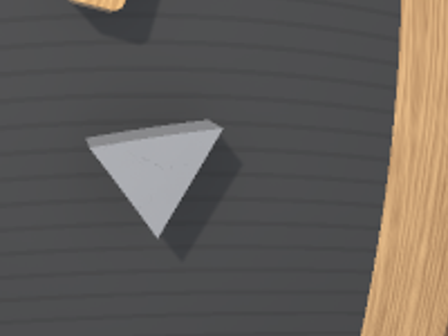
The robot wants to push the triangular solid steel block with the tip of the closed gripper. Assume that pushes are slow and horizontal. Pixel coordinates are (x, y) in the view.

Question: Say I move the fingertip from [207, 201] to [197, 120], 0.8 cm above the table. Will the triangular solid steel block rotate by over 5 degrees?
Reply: Yes
